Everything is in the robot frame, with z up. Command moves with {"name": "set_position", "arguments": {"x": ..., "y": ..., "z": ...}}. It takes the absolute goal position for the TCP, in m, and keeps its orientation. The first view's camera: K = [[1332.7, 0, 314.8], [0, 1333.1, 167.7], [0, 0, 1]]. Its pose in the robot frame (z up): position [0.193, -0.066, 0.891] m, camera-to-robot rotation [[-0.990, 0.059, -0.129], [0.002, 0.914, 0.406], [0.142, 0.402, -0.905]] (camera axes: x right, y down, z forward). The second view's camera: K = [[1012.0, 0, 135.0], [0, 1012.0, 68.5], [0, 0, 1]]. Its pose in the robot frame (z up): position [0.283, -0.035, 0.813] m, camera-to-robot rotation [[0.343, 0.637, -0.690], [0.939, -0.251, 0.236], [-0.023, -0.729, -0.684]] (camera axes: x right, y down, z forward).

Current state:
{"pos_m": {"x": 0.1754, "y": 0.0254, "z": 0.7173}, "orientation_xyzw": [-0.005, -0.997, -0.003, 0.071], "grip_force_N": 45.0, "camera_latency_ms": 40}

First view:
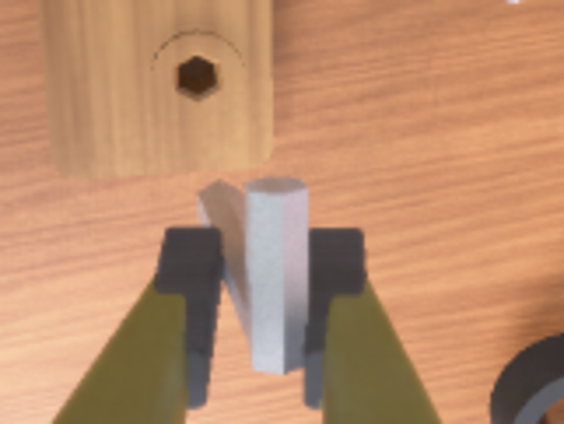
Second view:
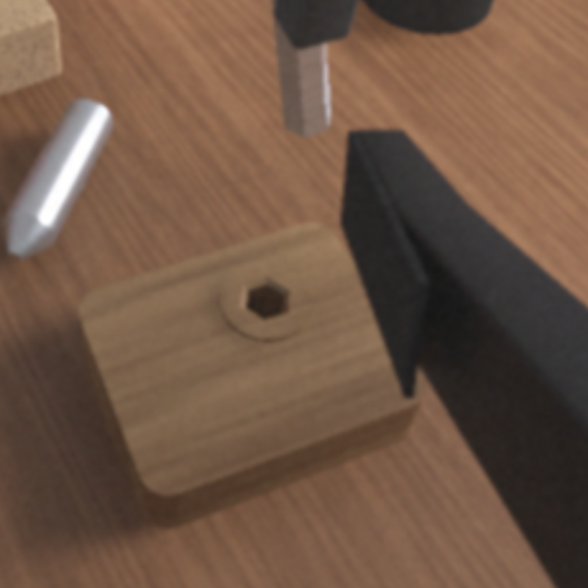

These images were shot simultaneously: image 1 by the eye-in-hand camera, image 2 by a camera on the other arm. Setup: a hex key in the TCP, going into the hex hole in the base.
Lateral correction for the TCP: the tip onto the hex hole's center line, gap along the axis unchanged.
{"name": "set_position", "arguments": {"x": 0.1757, "y": 0.0209, "z": 0.7173}}

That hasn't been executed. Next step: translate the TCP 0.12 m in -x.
{"name": "set_position", "arguments": {"x": 0.0554, "y": 0.0254, "z": 0.7173}}

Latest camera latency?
40 ms
